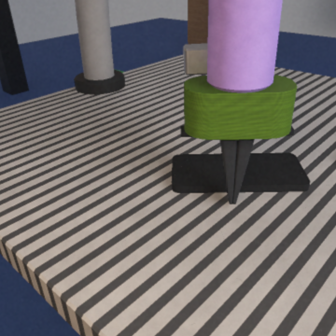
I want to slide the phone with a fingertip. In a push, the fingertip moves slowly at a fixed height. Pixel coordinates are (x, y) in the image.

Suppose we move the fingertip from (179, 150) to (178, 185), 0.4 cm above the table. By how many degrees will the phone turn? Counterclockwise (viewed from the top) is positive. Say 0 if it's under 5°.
38

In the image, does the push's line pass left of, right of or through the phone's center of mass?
Left of it

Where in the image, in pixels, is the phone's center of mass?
(236, 171)
